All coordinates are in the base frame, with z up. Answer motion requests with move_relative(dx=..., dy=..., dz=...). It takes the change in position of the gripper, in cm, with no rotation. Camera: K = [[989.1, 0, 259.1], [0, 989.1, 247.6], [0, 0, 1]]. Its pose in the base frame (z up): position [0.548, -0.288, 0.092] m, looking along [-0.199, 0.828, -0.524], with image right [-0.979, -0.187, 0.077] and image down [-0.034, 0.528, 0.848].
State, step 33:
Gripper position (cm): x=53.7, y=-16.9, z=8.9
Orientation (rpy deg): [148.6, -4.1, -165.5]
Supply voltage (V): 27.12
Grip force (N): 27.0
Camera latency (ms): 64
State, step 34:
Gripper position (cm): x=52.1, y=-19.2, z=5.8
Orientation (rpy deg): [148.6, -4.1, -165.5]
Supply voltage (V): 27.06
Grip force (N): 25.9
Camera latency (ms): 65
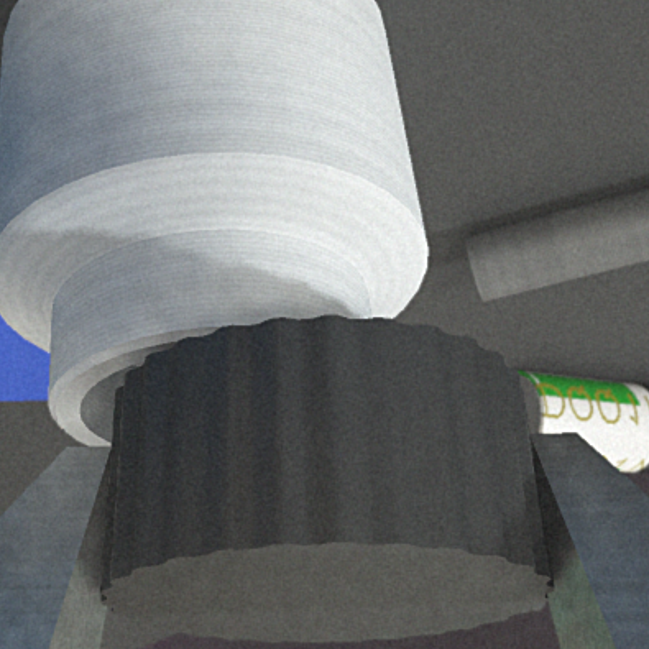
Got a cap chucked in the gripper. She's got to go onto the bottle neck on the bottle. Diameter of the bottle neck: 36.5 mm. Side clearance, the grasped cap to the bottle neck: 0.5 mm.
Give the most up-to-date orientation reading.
[148.6, -4.1, -165.5]
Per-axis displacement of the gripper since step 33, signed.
x=-1.6, y=-2.3, z=-3.1
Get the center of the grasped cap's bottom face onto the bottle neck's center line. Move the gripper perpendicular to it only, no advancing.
move_relative(dx=0.9, dy=0.7, dz=0.0)
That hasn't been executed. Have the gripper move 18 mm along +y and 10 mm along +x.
move_relative(dx=1.0, dy=1.8, dz=0.0)
